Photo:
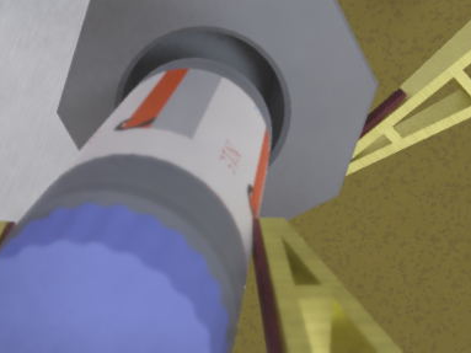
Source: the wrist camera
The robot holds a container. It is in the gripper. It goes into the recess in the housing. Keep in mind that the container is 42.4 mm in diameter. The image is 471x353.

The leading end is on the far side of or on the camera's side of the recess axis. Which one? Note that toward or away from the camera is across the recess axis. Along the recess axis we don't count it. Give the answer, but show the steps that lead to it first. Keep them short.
Leading end at x=198, y=128, recess at x=202, y=112
Gap along the axis ≈ 7.2 mm
Pushed straight in, it lands at x=198, y=119
Its miss has a component of 7.3 px away from the camera
Scale that way ≈ 3.25 px/mm
Offset = 7.3 / 3.25 = 2.2 mm
Answer: far side
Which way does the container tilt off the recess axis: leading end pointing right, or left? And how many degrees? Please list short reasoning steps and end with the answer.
Leading end at x=198, y=128
50 mm back along its center line: x=161, y=205
If it were straight, that would be at x=195, y=207
The difference has a component of 34.2 px left
At about 4.58 px/mm, that's 34.2 / 4.58 = 7.5 mm
Its rear end leans asin(7.5 / 50) = 9° that way, so its leading end points right
Answer: right, 9°
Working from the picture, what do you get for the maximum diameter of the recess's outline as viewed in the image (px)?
165 px
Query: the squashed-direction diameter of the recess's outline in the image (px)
158 px
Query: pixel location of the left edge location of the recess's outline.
x=120, y=110
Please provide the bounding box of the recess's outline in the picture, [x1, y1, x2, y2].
[120, 31, 285, 190]
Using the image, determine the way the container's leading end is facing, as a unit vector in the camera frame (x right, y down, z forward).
[0.12, -0.15, 0.98]
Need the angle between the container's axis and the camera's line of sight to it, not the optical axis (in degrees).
22°
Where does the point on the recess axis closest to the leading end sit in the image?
x=202, y=120
